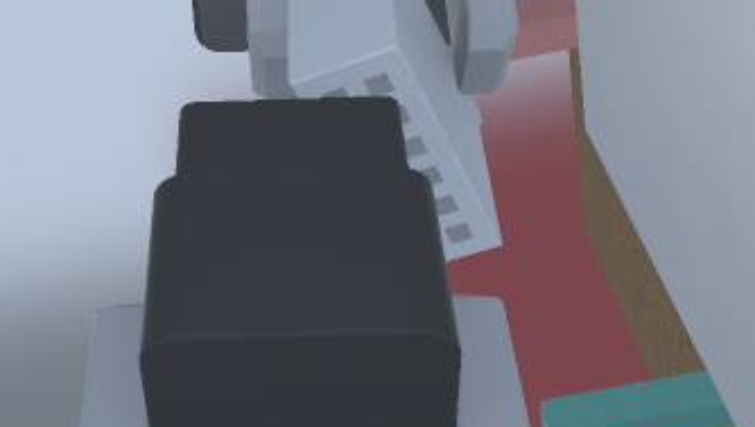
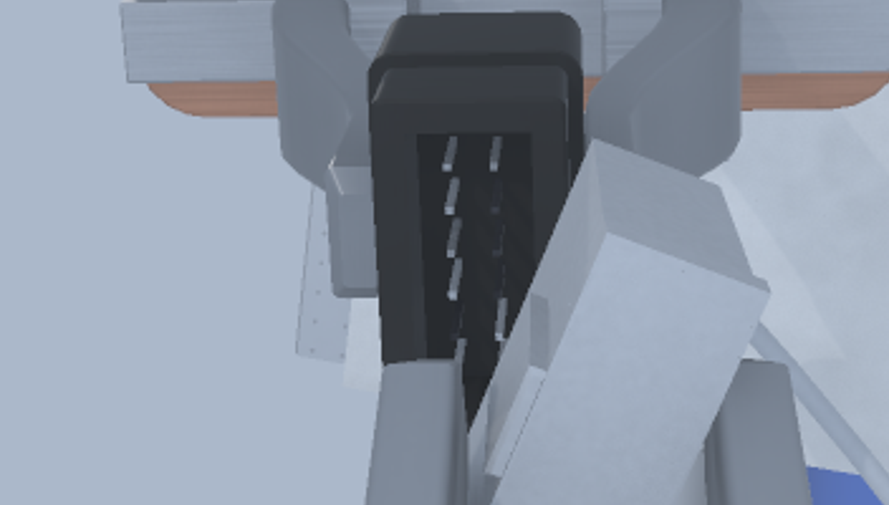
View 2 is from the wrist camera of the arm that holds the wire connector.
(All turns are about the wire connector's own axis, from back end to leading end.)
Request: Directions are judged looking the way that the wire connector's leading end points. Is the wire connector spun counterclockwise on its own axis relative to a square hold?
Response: No
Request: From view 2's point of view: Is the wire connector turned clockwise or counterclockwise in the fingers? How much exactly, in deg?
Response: 23° clockwise
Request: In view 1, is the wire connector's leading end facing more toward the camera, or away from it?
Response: Toward
